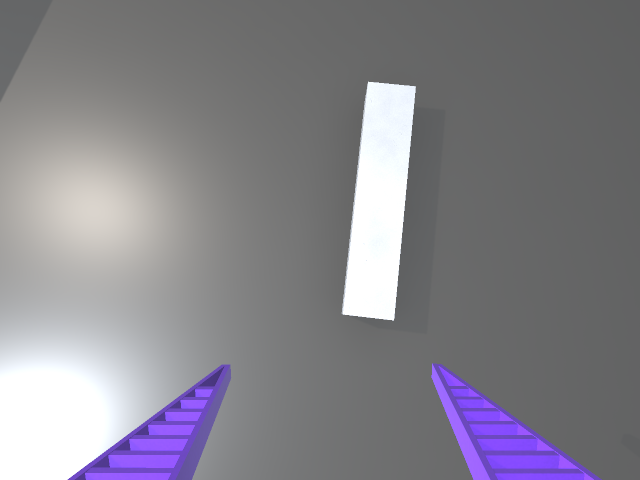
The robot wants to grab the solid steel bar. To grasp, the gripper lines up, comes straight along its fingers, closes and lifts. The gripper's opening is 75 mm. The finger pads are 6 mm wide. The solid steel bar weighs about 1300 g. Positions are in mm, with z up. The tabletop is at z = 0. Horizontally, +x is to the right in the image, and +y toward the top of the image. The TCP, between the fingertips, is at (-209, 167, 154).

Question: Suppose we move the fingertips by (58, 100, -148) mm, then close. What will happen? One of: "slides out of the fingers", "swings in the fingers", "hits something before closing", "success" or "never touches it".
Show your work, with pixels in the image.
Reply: Open fingertips: (359, 198) and (463, 197)
Their height above the table: 6 mm
Way in: a finger hits the solid steel bar at (359, 208).
Answer: hits something before closing

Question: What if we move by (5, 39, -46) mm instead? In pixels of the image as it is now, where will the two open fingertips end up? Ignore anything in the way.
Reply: (264, 274) and (418, 272)
